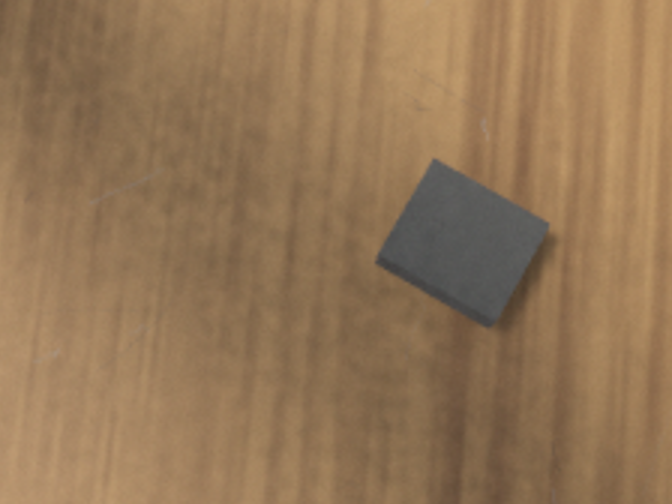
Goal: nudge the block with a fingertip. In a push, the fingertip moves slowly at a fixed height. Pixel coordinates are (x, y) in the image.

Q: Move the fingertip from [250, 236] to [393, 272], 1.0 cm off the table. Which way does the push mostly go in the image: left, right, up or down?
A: right

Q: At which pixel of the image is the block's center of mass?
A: [461, 244]

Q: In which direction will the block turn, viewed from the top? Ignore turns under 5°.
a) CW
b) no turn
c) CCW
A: c
